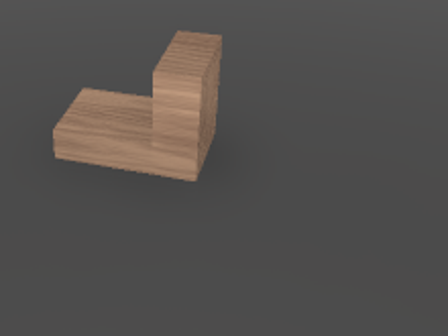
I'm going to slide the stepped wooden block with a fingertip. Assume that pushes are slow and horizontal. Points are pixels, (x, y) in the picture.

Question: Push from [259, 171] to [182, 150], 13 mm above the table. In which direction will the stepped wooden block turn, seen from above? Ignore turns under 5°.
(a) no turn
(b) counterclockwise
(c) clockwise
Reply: c
